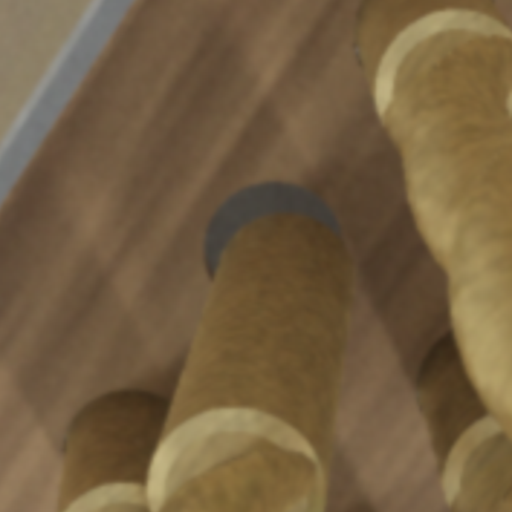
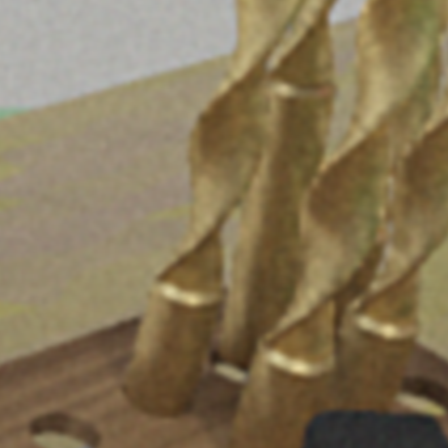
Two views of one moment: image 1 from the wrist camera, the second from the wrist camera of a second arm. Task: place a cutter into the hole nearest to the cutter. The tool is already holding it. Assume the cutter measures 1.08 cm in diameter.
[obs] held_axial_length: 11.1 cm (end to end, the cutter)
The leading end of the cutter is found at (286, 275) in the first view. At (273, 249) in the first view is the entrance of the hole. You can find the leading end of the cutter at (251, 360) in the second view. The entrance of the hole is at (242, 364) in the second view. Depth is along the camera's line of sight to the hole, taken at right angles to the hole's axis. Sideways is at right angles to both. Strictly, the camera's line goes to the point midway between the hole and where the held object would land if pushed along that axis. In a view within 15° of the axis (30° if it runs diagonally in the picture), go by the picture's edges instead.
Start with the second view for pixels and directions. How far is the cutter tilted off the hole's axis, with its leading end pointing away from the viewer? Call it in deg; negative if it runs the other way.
0

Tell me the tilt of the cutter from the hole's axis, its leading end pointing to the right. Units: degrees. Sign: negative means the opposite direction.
6

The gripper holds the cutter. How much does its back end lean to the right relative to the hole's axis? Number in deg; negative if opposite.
-6

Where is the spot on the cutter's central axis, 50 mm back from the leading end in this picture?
(301, 75)

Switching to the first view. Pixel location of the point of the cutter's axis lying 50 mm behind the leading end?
(234, 500)

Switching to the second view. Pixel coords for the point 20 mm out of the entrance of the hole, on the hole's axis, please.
(274, 260)

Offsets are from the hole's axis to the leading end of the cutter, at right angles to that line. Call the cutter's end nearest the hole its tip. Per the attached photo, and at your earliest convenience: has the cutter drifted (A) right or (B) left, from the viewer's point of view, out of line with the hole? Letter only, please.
A

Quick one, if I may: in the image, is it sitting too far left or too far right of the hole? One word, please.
right

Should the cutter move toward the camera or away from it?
away

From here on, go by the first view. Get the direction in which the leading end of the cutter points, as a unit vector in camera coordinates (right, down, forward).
[0.11, -0.36, 0.92]

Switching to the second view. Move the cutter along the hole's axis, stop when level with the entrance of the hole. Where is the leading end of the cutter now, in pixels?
(248, 370)

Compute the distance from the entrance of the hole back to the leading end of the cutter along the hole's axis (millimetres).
2 mm

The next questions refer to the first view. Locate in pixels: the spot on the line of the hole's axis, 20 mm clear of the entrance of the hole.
(282, 324)

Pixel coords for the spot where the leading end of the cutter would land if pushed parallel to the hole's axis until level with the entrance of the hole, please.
(285, 268)

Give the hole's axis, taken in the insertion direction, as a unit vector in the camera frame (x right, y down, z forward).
[0.01, -0.37, 0.93]

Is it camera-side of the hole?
No.

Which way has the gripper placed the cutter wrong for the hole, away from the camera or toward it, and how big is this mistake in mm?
Away from the camera, 2 mm.
